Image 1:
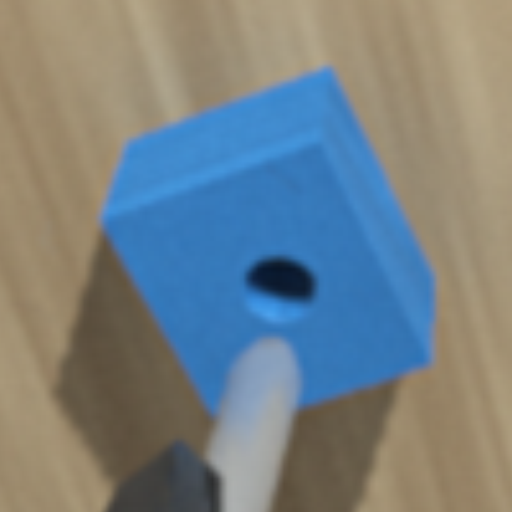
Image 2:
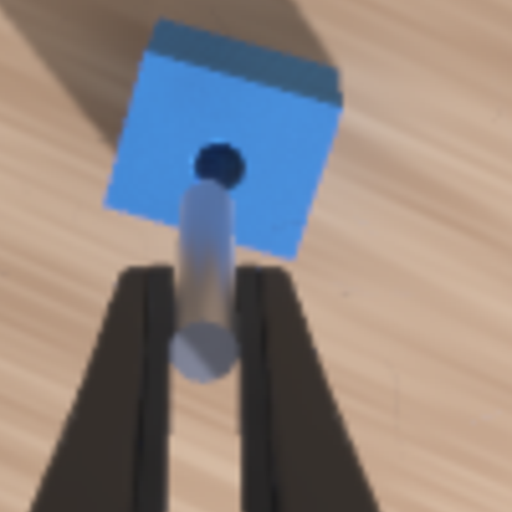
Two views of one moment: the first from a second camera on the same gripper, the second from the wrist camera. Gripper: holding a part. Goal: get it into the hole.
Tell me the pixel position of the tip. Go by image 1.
[272, 355]
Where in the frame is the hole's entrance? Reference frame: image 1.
[280, 288]
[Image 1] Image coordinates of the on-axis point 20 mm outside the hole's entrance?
[258, 421]
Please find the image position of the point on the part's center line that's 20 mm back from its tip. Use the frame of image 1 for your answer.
[232, 494]
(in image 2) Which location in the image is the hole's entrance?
[218, 167]
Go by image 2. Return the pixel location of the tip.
[206, 193]
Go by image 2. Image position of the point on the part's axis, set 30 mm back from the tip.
[204, 321]
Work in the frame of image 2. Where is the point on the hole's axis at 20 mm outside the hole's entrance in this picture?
[207, 240]
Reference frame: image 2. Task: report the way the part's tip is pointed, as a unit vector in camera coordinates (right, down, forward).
[0.01, -0.21, 0.98]
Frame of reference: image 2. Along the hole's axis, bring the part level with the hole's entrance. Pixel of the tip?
[212, 163]
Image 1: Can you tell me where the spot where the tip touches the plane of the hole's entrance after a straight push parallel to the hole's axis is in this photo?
[281, 298]
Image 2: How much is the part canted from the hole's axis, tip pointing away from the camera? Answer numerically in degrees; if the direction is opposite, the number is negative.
2
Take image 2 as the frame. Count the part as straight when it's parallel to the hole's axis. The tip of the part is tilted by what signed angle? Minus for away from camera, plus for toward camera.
-2°
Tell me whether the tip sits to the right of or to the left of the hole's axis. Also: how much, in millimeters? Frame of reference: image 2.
left, 0.9 mm
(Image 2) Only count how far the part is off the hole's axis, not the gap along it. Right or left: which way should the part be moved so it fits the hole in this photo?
right
